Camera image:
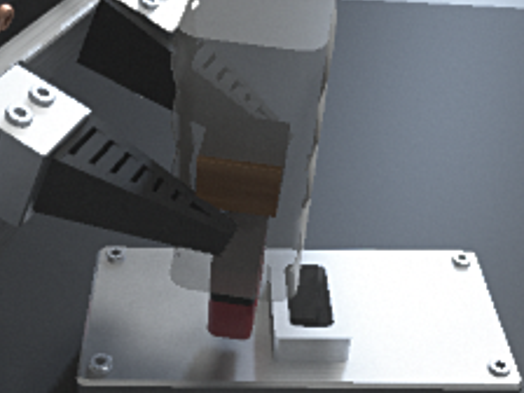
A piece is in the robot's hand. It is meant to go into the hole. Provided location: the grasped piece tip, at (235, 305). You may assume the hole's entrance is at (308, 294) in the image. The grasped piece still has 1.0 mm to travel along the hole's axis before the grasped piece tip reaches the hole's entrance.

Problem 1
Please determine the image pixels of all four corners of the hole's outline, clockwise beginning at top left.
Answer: (283, 264), (325, 264), (334, 327), (289, 326)

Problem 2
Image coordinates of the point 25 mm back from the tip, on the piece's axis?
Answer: (241, 227)

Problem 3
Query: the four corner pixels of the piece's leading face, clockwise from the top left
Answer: (222, 271), (261, 276), (249, 341), (207, 335)

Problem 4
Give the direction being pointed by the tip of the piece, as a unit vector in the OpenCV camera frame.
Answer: [-0.06, 0.72, 0.69]

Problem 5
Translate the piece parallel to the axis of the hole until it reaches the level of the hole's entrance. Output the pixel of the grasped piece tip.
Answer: (235, 308)

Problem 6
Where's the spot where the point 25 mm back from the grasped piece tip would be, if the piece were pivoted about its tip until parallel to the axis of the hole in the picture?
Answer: (238, 222)

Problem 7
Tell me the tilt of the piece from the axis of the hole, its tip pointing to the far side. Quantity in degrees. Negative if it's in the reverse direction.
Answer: 4.1

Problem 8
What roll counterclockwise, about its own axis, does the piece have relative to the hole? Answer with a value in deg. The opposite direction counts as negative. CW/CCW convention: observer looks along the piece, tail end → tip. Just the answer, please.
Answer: -9.5

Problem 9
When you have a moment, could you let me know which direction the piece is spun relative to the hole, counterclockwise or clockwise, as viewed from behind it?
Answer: Clockwise

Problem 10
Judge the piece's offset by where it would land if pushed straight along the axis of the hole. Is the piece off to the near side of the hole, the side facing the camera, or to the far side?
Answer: near

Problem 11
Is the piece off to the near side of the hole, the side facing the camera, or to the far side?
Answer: near

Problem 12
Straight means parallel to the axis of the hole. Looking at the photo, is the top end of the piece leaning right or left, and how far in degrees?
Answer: Right, 1.8°

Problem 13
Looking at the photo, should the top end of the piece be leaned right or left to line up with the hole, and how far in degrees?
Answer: Left, 1.8°

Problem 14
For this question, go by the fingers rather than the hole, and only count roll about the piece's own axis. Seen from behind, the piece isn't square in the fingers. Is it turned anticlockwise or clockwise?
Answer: anticlockwise
